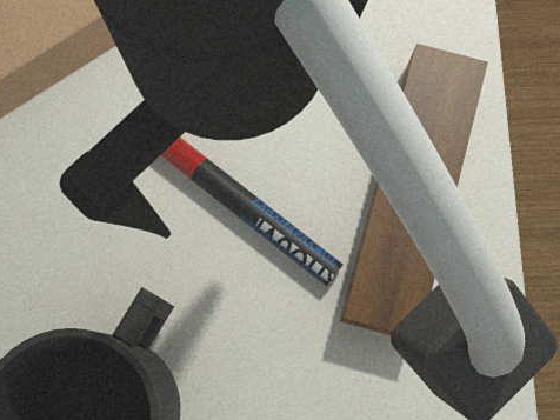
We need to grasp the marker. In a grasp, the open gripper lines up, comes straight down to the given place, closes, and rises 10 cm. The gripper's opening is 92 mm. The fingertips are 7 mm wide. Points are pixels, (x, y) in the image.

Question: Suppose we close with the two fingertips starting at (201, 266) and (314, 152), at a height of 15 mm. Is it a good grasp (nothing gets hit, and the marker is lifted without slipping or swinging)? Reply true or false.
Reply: false
